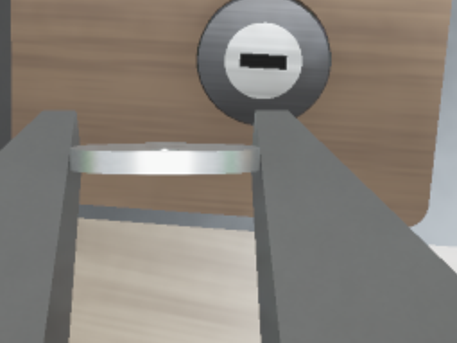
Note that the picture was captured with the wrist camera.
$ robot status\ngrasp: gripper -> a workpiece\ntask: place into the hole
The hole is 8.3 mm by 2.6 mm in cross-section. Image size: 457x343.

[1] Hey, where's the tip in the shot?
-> (167, 146)

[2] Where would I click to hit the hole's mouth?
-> (263, 61)

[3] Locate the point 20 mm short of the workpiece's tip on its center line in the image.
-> (166, 152)

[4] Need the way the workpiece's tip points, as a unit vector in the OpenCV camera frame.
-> [0.00, -0.03, 1.00]

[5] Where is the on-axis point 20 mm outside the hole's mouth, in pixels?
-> (260, 82)

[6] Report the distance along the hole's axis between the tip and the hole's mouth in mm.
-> Hard to tell from nearly end-on: roughly 0 to 11 mm. A look from the side would help.

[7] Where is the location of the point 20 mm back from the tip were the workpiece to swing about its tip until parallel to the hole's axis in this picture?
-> (152, 179)

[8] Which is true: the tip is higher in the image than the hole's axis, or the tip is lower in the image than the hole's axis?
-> Lower

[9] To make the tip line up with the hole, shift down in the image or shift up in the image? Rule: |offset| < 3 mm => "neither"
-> Up

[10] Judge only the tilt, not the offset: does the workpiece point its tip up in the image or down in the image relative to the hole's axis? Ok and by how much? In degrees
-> Down, 12.6°

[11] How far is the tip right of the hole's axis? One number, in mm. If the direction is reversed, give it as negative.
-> -16.5

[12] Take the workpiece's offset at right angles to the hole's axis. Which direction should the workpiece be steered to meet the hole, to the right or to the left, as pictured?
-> It should be steered to the right.

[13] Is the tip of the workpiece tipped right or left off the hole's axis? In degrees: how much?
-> Left, 6.4°

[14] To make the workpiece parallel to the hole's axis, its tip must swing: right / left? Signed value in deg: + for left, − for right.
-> -6.4
